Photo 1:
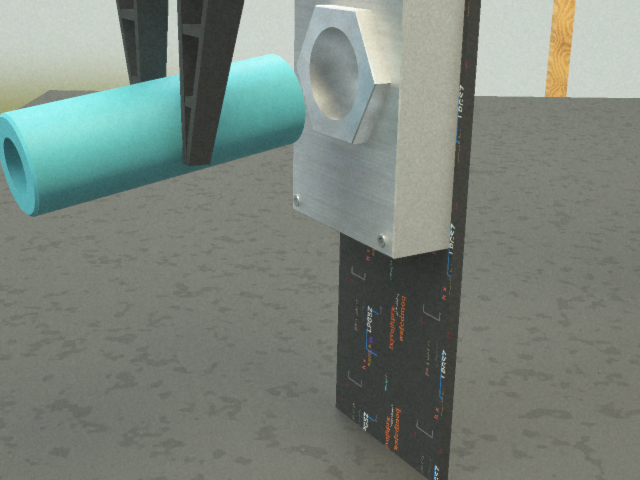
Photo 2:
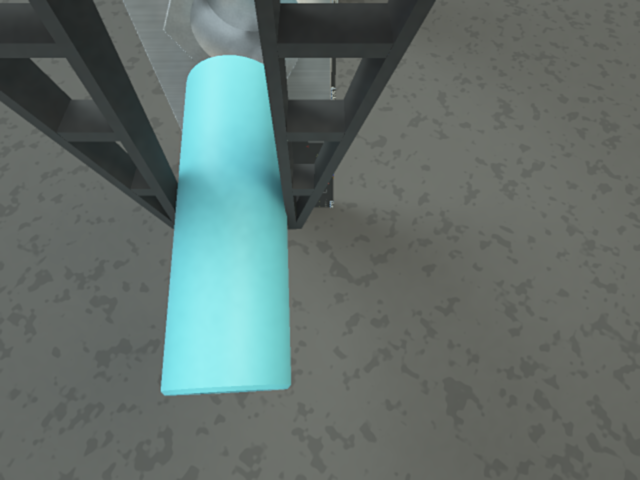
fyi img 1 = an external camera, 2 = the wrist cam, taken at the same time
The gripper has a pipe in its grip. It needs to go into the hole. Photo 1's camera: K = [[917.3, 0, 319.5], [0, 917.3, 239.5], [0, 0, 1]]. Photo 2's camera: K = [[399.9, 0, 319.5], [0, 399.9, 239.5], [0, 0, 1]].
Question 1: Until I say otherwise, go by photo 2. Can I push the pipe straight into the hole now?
No. Swing the pipe's tail end 6.1° to the left and 5.8° toward the viewer, pivoting on its tip. Shift the pipe 2.5 mm to the left and 7.3 mm toward the viewer. Then guide it straight in.
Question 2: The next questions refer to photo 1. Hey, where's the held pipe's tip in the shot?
(279, 99)
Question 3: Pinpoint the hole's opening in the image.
(333, 74)
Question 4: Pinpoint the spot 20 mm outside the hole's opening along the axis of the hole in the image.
(284, 77)
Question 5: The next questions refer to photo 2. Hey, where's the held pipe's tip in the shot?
(236, 92)
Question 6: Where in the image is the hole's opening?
(239, 29)
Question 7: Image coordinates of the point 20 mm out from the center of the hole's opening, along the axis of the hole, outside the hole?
(232, 68)
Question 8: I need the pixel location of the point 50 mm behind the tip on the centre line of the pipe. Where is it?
(232, 229)
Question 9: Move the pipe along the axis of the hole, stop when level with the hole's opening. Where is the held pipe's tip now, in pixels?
(243, 49)
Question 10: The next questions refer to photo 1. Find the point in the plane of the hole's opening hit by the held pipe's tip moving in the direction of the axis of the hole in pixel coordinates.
(332, 95)
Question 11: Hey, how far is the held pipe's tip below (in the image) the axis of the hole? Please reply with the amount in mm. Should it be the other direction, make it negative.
7.6
